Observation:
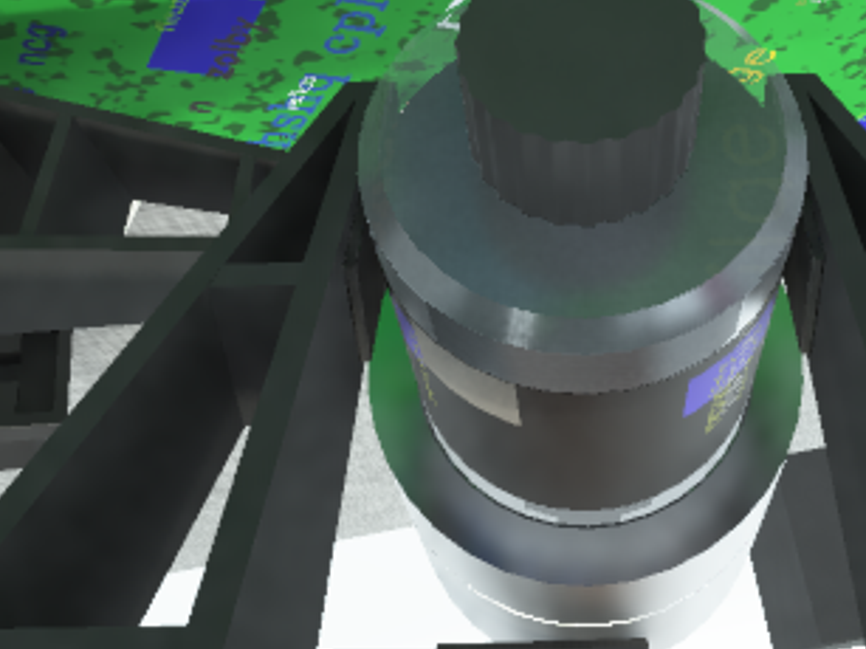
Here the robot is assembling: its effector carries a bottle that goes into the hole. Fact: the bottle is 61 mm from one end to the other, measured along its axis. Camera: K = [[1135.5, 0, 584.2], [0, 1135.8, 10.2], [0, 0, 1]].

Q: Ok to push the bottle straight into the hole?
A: Not yet. Shift the bottle 2.3 mm away from the camera. Then guide it straight in.
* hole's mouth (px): (585, 349)
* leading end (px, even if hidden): (585, 357)
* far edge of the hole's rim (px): (582, 201)
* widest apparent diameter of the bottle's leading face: 291 px
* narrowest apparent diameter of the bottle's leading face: 281 px
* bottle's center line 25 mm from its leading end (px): (584, 257)
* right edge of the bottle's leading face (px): (730, 354)
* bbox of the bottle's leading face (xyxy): [440, 228, 731, 509]
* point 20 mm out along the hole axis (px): (583, 273)
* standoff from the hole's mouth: 3.2 mm
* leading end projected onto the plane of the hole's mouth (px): (585, 368)
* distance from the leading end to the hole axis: 2.3 mm
